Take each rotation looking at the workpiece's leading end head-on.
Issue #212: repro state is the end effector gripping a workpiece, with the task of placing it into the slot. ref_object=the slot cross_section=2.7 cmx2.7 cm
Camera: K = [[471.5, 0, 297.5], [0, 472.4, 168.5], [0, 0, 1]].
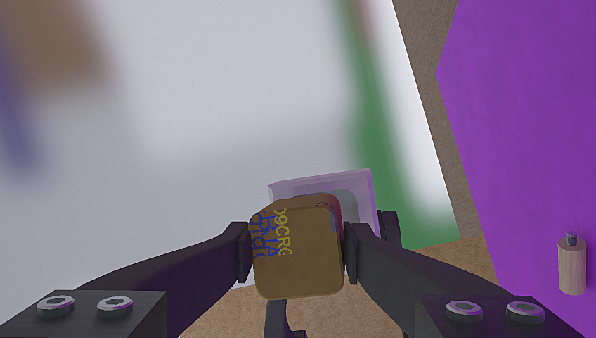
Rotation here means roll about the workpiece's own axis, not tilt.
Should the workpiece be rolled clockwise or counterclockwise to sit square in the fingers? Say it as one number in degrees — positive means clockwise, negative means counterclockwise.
-7
